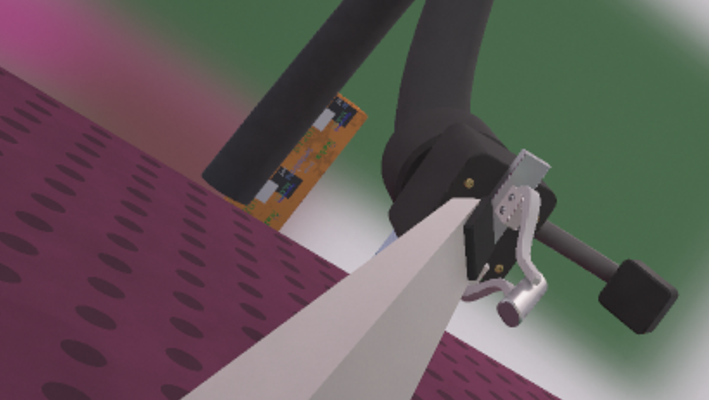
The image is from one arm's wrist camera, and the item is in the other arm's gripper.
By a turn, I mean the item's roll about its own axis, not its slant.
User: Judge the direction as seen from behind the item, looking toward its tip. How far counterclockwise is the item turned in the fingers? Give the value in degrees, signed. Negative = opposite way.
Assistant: +21.3
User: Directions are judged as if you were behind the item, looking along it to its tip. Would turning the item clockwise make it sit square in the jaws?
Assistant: Yes
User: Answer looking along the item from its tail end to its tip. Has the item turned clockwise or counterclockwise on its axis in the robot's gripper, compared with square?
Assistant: Counterclockwise
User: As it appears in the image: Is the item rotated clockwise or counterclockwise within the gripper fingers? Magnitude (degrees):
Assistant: Clockwise, 21.3°
